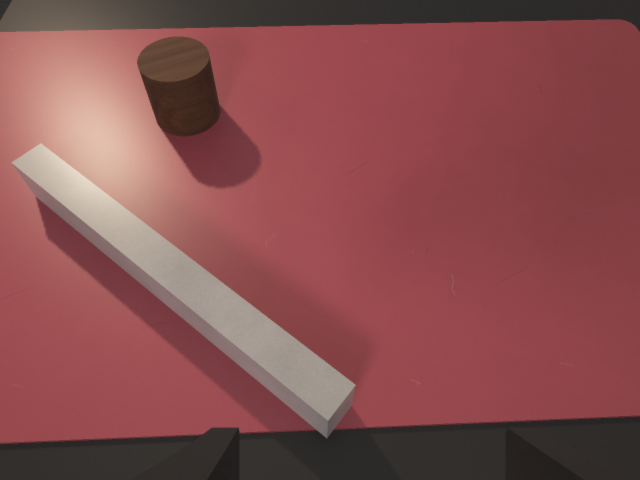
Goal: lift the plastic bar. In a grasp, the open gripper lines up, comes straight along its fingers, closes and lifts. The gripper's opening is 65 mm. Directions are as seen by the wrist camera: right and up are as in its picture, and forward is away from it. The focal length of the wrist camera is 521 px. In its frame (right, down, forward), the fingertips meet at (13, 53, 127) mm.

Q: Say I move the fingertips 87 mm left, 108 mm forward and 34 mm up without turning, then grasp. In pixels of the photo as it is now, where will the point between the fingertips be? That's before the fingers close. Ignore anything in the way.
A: (155, 282)

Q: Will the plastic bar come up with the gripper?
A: No.

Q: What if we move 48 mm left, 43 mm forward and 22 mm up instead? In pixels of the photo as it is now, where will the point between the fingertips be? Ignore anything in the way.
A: (211, 334)
